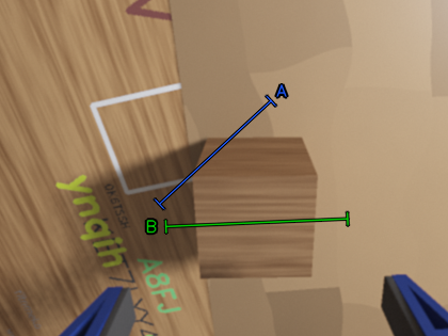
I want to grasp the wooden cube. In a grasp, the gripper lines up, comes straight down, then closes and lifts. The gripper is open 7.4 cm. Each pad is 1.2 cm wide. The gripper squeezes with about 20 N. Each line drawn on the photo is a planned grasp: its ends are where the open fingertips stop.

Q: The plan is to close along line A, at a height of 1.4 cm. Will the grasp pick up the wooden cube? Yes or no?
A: No
